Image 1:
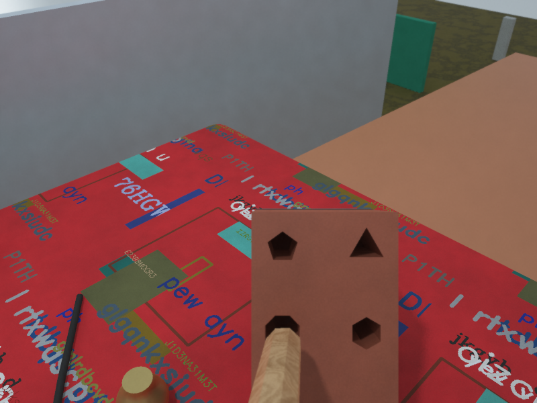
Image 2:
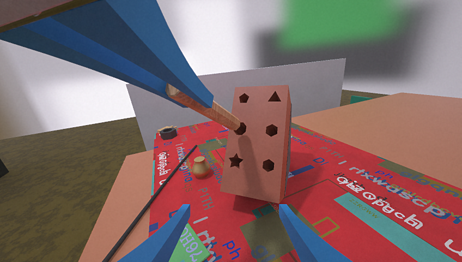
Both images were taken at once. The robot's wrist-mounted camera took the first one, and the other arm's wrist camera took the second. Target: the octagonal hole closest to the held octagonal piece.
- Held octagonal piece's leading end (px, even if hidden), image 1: (283, 344)
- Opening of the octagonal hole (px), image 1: (282, 333)
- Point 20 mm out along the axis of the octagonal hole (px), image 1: (283, 346)
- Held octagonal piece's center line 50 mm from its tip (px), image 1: (276, 393)
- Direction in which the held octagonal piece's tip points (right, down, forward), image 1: [0.08, -0.01, 1.00]
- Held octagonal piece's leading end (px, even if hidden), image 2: (234, 124)
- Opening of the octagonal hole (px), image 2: (239, 128)
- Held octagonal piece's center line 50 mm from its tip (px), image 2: (211, 109)
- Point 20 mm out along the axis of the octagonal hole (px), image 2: (234, 124)
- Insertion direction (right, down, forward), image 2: [0.35, 0.24, 0.91]
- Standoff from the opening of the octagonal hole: 19.4 mm
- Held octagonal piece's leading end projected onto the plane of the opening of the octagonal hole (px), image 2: (240, 128)
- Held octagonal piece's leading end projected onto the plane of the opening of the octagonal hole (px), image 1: (282, 332)
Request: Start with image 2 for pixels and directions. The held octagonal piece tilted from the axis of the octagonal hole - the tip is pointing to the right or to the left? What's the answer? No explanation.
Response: Right
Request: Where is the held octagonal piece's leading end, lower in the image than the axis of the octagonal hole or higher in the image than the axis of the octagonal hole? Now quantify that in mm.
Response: Higher, 0.4 mm
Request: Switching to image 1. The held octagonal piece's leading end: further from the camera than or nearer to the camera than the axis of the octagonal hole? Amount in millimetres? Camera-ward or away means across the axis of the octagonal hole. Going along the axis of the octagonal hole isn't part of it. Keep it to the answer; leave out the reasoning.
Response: Nearer, 0.4 mm
